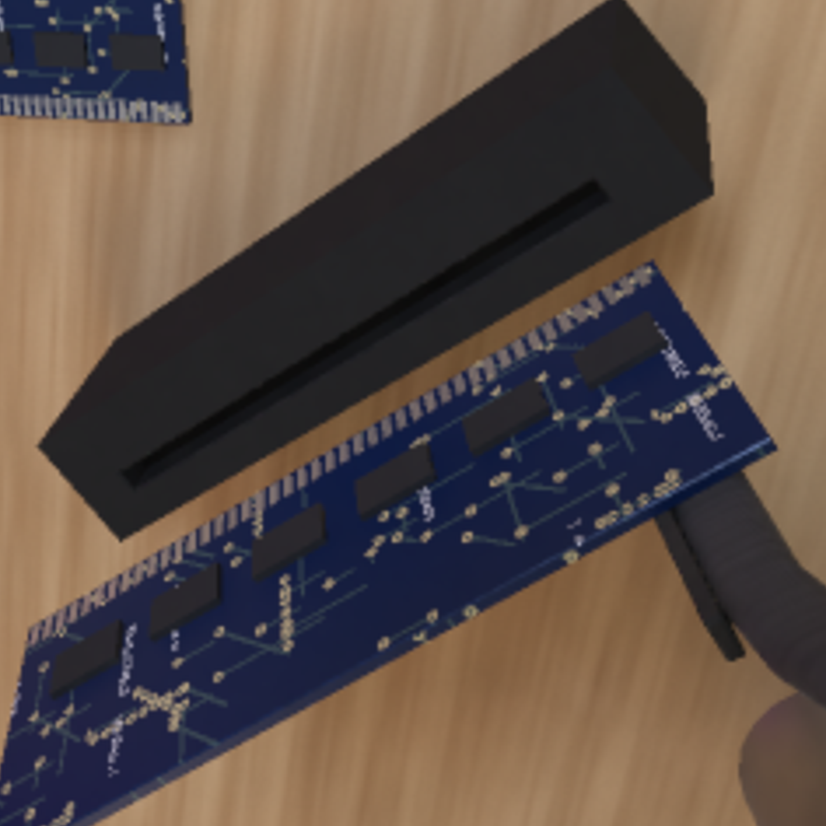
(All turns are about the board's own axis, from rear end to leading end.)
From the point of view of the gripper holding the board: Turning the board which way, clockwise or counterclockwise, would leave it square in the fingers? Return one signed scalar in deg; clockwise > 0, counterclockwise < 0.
3
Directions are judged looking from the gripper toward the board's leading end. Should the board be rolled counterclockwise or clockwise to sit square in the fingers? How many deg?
Clockwise, 3°
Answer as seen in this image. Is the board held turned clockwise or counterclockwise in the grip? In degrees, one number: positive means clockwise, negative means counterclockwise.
-3
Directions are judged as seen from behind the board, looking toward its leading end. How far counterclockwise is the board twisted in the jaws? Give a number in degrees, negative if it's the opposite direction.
3
